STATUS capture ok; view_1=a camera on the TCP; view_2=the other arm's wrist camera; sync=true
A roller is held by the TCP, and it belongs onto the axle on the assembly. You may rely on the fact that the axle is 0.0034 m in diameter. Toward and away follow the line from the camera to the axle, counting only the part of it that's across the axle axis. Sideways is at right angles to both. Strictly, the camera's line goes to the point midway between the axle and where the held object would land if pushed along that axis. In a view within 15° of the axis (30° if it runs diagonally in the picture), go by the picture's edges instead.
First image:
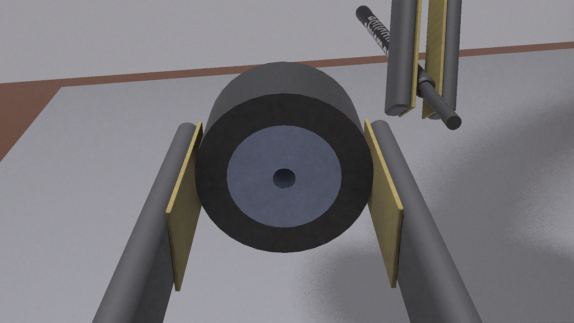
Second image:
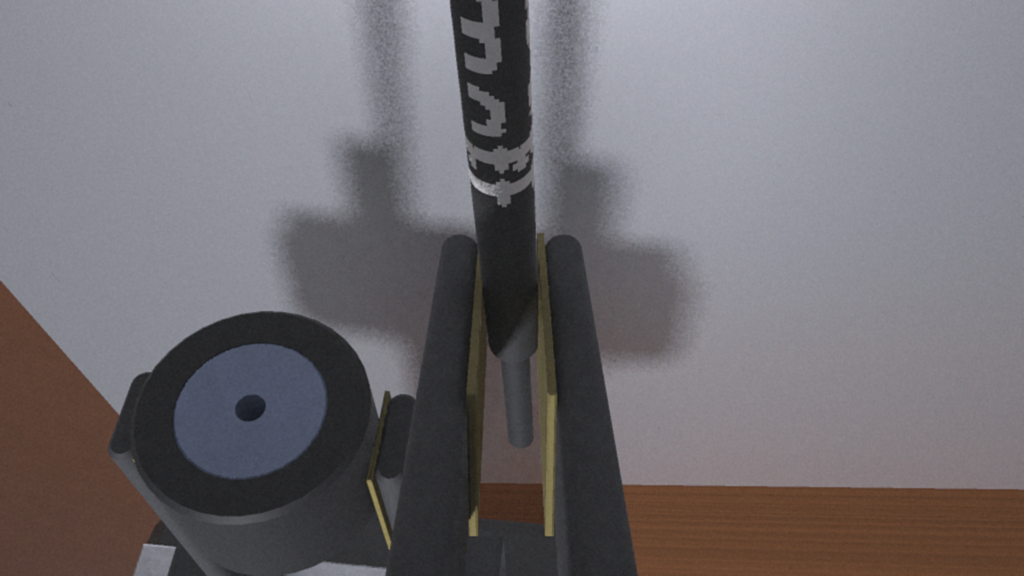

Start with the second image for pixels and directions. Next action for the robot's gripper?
Shift the roller 33.3 mm right and 18.0 mm closer to the camera. Then guide it straight on.
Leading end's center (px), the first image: [283, 134]
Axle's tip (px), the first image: [453, 122]
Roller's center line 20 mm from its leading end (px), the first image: [284, 176]
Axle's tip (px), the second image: [520, 436]
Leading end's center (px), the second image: [250, 407]
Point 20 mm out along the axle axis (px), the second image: [525, 495]
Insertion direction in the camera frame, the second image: [-0.04, -0.57, -0.82]
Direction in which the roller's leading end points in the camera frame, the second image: [-0.01, -0.57, -0.82]
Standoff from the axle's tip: 0.6 mm
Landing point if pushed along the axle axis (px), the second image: [249, 405]
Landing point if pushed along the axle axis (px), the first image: [283, 133]
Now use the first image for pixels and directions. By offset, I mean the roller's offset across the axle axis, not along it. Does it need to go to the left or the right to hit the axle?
right
